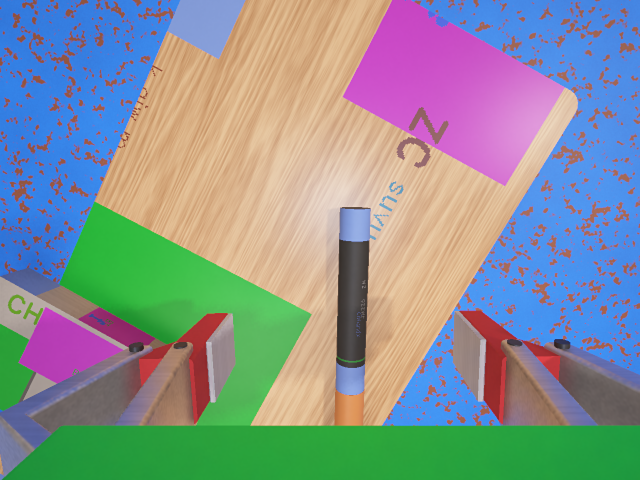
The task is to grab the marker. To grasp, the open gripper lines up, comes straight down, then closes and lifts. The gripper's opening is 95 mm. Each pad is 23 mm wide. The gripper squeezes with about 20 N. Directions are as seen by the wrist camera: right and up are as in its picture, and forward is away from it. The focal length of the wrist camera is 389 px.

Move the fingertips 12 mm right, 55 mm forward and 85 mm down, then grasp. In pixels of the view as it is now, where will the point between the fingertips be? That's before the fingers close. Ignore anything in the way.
(358, 461)

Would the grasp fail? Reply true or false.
false

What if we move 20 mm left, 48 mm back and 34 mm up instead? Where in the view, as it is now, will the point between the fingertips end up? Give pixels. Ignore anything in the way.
(287, 267)

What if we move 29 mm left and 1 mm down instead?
(275, 339)
